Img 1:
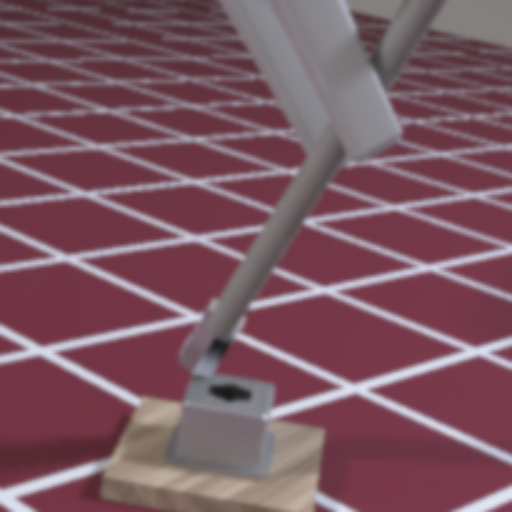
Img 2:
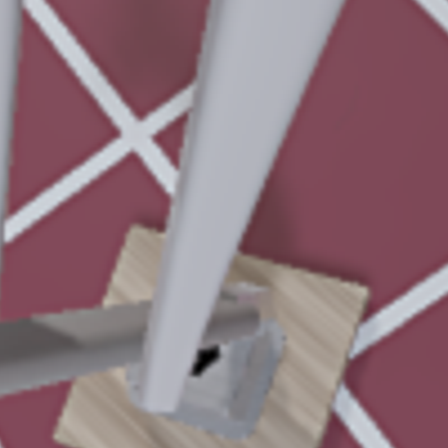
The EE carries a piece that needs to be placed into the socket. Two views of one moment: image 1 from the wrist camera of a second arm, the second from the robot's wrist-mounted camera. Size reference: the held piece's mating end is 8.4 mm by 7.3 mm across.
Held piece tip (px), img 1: [195, 364]
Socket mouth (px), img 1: [230, 392]
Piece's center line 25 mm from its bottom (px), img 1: [258, 264]
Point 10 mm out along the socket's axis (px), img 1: [237, 343]
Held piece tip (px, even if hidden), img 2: [253, 309]
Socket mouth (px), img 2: [192, 348]
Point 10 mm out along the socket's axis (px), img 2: [179, 332]
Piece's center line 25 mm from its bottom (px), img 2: [181, 322]
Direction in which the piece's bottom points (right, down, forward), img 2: [0.59, -0.05, 0.81]
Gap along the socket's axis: 1.7 mm
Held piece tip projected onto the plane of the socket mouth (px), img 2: [254, 312]
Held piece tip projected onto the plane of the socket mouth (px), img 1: [194, 372]
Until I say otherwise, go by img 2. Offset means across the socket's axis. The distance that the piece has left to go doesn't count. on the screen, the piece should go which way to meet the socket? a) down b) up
a
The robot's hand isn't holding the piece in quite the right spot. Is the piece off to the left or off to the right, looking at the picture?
It's off to the right.
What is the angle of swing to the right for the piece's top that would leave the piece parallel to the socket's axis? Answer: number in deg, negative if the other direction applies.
16.1
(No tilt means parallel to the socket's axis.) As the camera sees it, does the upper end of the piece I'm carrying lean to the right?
No
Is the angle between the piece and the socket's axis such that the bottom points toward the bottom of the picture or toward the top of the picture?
Up
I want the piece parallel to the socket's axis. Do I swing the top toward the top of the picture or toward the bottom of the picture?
Up
